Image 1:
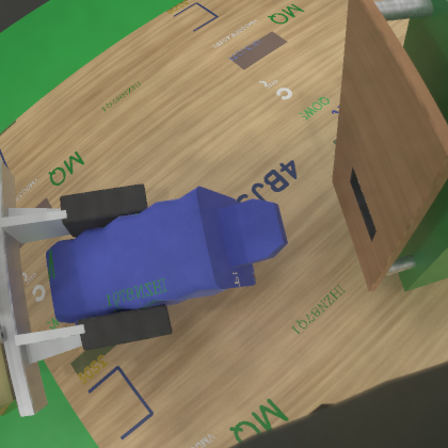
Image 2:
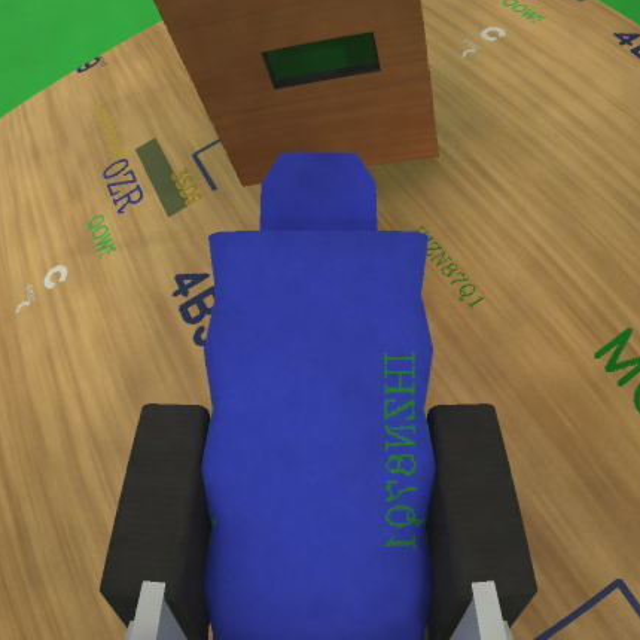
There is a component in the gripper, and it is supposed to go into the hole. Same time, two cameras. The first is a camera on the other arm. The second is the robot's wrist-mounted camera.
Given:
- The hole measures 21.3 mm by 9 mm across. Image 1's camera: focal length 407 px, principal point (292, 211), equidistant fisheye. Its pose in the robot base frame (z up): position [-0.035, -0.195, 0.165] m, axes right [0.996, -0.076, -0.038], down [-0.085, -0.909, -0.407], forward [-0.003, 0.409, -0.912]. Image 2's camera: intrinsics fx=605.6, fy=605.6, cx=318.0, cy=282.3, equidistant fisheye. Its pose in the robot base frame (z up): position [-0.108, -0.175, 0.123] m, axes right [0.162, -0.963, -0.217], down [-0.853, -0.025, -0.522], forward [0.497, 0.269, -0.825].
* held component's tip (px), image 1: (280, 223)
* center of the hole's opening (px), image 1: (362, 204)
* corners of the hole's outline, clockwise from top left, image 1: (353, 168), (375, 229), (371, 240), (350, 182)
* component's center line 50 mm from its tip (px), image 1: (151, 262)
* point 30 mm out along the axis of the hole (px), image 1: (268, 228)
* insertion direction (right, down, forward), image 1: [0.97, -0.24, 0.07]
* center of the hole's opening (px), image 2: (321, 61)
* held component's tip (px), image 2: (318, 158)
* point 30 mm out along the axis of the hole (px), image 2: (324, 169)
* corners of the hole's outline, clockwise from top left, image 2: (263, 53), (371, 34), (378, 69), (275, 87)
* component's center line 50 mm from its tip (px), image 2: (318, 460)
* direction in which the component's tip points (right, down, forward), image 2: [0.00, -0.97, 0.24]
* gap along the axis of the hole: 25.8 mm
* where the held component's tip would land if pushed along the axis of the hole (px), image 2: (317, 67)
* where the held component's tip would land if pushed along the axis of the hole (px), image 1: (360, 202)
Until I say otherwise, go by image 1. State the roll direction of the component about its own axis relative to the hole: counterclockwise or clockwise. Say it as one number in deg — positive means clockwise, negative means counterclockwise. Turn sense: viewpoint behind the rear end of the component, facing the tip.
12
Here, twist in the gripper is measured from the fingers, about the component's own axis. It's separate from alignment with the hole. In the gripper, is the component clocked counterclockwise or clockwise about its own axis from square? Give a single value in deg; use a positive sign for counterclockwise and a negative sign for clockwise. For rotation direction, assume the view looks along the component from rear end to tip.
0
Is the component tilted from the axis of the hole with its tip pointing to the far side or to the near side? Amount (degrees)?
near side, 18°
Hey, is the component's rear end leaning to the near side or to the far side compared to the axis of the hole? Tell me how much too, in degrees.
far side, 18°
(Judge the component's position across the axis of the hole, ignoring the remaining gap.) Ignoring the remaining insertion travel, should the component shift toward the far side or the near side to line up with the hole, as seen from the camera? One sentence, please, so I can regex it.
It should shift toward the near side.
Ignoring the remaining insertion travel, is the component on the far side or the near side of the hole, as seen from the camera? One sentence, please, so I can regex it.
It is on the far side.
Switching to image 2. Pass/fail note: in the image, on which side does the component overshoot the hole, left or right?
Left
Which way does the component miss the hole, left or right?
left
